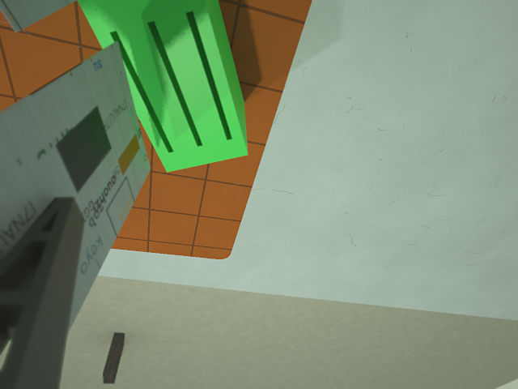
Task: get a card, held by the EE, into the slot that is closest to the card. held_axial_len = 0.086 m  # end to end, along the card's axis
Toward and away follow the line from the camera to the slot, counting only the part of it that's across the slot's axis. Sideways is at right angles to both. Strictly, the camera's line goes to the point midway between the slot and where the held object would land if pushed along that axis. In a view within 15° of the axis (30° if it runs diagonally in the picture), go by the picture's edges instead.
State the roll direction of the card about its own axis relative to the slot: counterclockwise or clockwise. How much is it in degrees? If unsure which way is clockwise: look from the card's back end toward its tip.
Clockwise, 11.9°
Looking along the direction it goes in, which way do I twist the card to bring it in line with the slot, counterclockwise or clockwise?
Twist it 11.9° counterclockwise.
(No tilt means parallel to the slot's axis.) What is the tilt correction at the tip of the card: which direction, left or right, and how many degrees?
Left, 5.4°
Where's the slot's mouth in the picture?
x=146, y=100
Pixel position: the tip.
x=135, y=113
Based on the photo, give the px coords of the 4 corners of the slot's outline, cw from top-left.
x=109, y=32, x=116, y=30, x=173, y=151, x=168, y=153
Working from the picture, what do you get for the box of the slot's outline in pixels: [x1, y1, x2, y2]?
[109, 30, 173, 153]
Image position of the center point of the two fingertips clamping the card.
x=59, y=208
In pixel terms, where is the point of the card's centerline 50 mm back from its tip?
x=79, y=185
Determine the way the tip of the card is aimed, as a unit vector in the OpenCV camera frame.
[0.00, -0.61, 0.79]
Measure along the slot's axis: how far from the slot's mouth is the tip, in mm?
10.9 mm
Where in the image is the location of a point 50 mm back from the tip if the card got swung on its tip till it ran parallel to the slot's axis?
x=96, y=194
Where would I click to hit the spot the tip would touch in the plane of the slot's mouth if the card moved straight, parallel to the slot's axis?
x=141, y=101
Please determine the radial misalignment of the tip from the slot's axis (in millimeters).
2.2 mm
